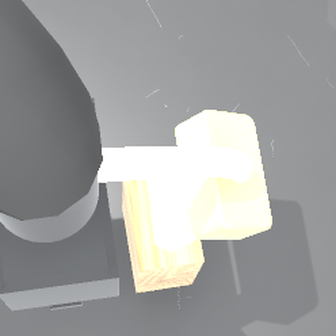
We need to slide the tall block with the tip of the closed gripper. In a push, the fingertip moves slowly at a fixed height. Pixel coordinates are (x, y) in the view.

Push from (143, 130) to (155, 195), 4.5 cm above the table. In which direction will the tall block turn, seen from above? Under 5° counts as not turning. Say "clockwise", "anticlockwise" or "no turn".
no turn

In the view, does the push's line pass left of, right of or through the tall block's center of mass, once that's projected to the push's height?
Through it

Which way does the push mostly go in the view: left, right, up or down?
down
